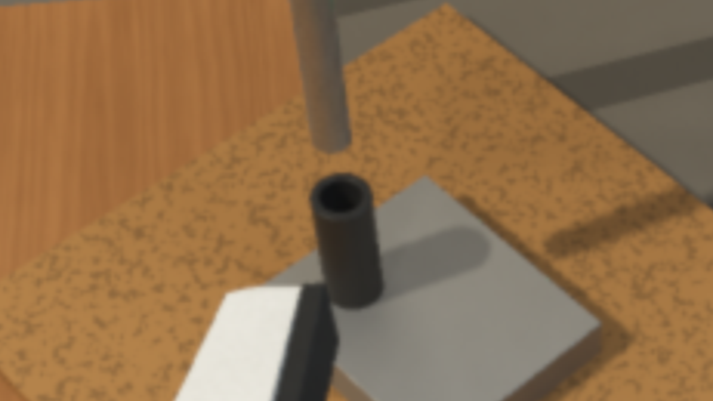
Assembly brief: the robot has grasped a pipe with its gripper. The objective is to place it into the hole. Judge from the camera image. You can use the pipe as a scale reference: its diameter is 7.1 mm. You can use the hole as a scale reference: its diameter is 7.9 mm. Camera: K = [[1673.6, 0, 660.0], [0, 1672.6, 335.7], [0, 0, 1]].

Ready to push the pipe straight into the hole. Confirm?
Yes. It's lined up and straight, so guide it straight in.
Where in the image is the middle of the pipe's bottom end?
(331, 138)
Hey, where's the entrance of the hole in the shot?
(340, 195)
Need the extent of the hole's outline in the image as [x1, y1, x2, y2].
[319, 178, 362, 211]
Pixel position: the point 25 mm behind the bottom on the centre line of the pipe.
(316, 35)
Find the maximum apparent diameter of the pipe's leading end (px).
41 px
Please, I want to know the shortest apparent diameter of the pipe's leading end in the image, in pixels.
29 px
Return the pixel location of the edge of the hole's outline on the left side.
(319, 197)
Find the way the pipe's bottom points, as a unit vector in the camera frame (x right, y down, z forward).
[-0.06, 0.59, 0.81]
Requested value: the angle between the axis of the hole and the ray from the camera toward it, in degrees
41°
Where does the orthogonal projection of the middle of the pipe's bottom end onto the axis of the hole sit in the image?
(332, 138)
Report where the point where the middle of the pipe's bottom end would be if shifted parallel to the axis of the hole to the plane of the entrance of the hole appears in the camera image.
(340, 195)
